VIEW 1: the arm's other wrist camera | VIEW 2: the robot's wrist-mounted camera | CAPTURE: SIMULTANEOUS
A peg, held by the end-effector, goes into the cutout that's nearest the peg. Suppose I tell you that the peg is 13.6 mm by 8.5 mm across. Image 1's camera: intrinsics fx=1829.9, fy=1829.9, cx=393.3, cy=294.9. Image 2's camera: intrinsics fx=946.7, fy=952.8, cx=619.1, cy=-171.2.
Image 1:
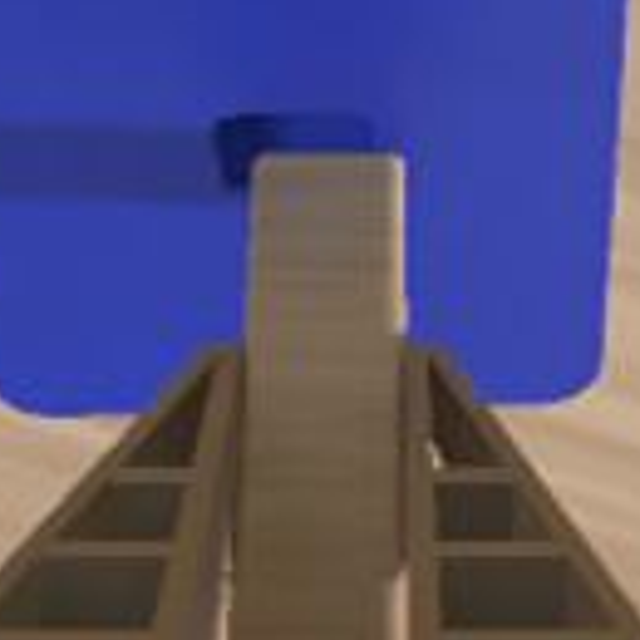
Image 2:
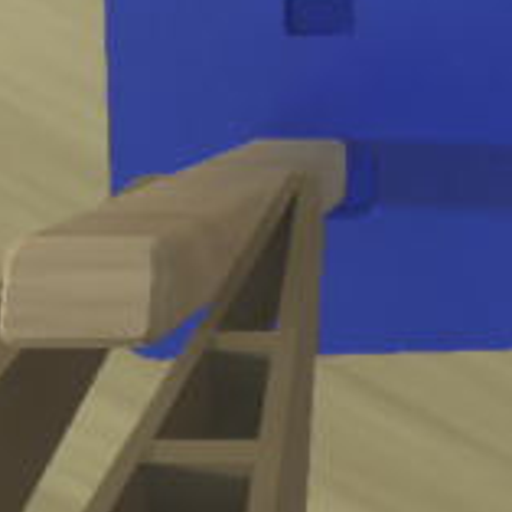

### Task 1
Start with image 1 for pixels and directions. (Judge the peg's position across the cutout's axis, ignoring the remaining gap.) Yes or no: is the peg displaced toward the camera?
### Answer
No
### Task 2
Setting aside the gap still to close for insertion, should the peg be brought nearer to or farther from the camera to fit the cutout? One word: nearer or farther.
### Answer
nearer
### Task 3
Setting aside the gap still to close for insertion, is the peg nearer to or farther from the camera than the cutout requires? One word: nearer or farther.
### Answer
farther
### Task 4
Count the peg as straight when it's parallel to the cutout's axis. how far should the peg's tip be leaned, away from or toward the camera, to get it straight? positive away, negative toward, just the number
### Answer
+9°
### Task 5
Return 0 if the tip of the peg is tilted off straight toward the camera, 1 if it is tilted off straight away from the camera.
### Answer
0
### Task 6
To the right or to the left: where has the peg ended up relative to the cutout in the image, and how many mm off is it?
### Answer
To the right, 3.6 mm
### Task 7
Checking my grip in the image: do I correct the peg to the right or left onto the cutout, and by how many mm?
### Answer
Left, 3.6 mm
